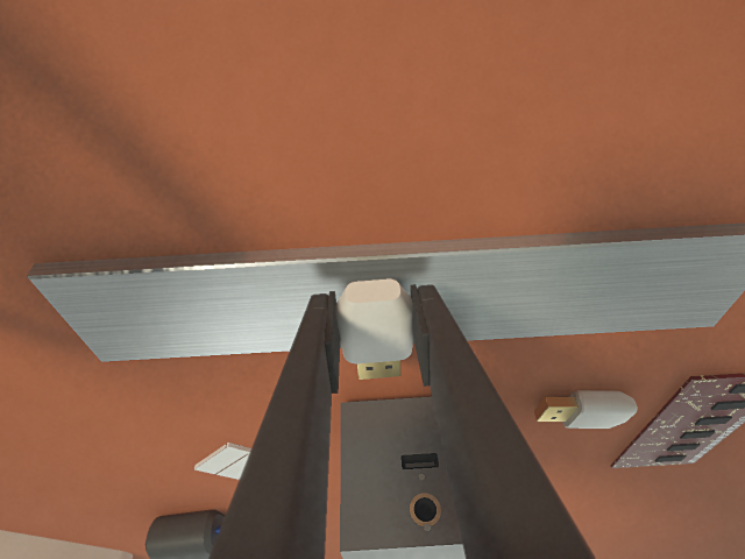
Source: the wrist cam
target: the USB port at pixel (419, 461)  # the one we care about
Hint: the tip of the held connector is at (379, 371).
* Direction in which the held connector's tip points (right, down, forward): [0.05, 0.67, 0.74]
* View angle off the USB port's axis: 21°
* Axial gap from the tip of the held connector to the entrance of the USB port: 4.1 cm
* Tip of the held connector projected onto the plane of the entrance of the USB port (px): (384, 431)
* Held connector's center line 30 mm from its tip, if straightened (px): (374, 305)
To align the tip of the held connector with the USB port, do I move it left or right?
Right
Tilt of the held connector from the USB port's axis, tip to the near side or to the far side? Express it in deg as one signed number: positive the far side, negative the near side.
0
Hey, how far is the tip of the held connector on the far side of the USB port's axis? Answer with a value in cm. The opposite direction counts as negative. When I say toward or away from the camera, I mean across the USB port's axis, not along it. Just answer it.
1.0
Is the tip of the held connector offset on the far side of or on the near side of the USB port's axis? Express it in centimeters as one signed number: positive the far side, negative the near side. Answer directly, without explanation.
1.0
